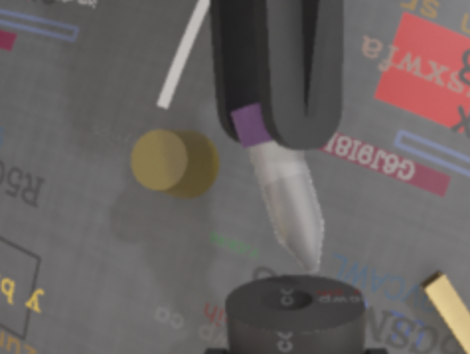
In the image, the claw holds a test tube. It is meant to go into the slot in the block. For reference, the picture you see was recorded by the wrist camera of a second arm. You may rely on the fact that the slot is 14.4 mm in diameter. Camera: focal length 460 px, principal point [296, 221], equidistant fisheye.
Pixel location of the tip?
[312, 271]

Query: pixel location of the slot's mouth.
[286, 299]

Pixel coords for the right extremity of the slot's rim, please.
[313, 299]

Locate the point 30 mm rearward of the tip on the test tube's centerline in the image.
[280, 166]

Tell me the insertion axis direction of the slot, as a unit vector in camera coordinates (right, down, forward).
[0.00, 0.97, 0.24]

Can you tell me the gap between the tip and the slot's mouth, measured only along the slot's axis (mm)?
6.2 mm

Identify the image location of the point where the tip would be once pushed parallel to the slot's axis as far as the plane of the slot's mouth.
[312, 291]

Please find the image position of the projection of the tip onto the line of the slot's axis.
[286, 277]

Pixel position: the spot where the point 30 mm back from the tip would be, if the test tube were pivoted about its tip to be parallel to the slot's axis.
[313, 161]

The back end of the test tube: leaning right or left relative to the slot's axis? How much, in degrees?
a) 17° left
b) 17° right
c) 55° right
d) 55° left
a

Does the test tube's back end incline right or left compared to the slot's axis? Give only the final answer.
Left

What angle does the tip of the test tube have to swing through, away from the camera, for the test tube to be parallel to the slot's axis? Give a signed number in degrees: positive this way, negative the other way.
0

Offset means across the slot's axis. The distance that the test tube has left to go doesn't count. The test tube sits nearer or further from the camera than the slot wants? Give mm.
Further, 5.3 mm.
